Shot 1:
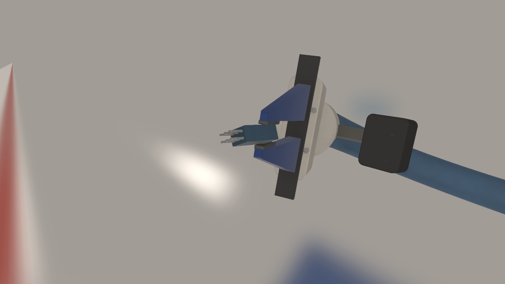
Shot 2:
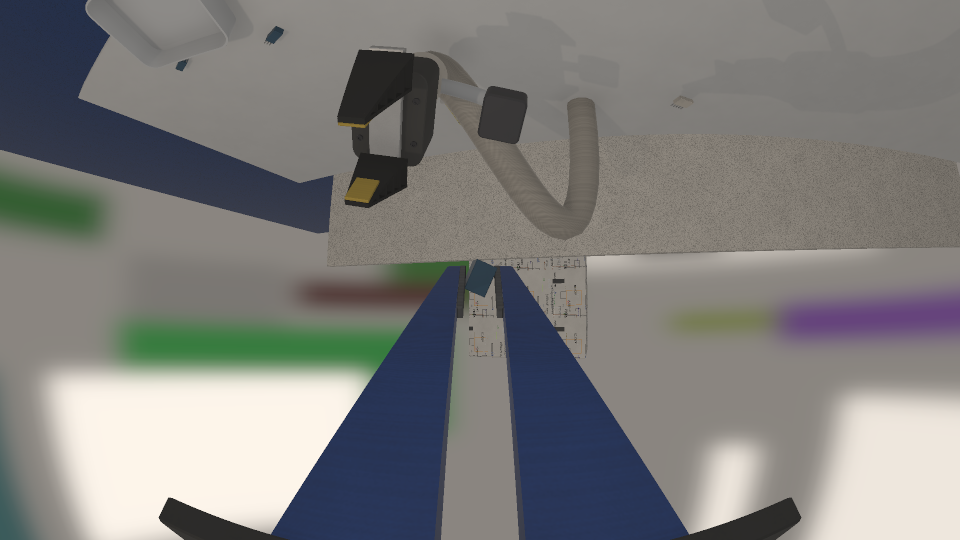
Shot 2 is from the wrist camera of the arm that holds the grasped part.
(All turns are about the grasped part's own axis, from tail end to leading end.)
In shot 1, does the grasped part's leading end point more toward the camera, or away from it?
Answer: toward

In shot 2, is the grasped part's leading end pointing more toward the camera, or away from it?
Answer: away

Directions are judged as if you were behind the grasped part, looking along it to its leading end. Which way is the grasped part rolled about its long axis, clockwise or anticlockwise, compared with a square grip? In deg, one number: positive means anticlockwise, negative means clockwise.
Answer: -24
